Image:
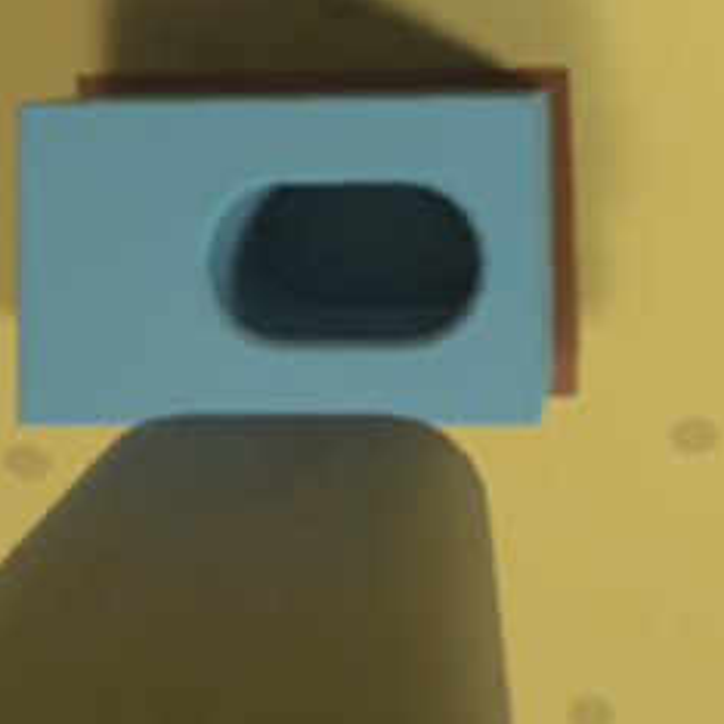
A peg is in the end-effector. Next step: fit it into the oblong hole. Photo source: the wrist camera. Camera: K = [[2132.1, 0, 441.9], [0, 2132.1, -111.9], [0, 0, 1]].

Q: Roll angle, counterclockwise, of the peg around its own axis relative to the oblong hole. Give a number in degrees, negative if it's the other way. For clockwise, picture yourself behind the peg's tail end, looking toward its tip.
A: -0.9

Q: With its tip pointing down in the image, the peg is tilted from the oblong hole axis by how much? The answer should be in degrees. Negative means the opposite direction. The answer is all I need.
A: 1.0

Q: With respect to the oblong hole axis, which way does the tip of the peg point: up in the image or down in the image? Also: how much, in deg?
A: down, 1.0°

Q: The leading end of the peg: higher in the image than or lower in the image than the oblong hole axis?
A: lower

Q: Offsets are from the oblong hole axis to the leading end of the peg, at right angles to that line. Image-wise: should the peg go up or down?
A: Up

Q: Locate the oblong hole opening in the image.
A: (342, 262)

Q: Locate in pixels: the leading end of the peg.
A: (284, 517)

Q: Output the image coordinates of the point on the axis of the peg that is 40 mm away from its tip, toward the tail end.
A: (217, 702)

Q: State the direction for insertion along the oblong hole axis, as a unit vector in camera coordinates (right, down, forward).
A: [0.09, 0.07, 0.99]

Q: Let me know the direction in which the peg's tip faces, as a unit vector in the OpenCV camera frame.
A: [0.00, 0.09, 1.00]

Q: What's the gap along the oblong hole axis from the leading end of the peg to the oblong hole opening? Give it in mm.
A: Unclear when looking along the axis: about 86 to 110 mm. A look from the side would settle it.

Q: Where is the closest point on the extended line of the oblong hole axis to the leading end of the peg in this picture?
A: (141, 406)

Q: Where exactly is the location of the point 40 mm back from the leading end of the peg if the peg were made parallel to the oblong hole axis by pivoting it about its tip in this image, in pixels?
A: (133, 717)

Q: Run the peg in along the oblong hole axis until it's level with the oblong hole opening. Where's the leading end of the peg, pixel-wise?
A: (428, 327)

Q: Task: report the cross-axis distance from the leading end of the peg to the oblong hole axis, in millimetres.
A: 11.4 mm
